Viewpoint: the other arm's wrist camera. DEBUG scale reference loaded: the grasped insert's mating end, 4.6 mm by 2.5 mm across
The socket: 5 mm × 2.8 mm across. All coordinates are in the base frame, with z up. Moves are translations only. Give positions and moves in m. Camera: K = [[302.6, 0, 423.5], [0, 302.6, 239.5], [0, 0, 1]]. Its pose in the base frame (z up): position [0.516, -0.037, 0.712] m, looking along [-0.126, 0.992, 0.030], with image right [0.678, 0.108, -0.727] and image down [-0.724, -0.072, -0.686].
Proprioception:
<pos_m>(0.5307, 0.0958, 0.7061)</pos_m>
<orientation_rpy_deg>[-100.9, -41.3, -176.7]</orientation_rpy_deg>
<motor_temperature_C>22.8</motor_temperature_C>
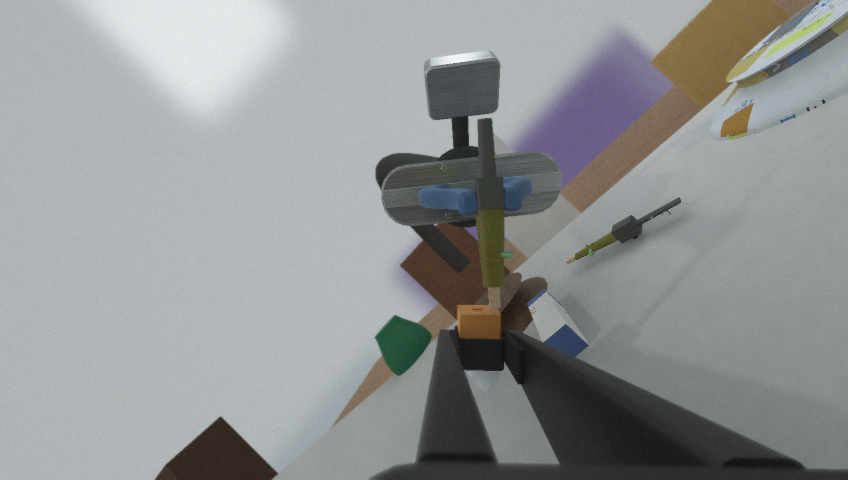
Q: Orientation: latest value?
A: [-100.9, -41.3, -176.7]
